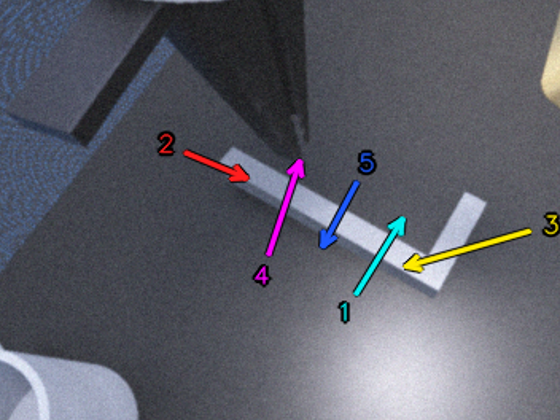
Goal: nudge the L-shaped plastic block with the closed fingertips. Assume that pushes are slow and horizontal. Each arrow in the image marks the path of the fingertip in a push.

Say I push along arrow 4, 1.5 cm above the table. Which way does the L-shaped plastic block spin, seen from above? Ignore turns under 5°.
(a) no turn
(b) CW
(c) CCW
b

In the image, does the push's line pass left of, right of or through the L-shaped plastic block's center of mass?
Left of it

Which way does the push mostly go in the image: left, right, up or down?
up

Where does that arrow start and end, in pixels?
From [268, 254] to [299, 161]
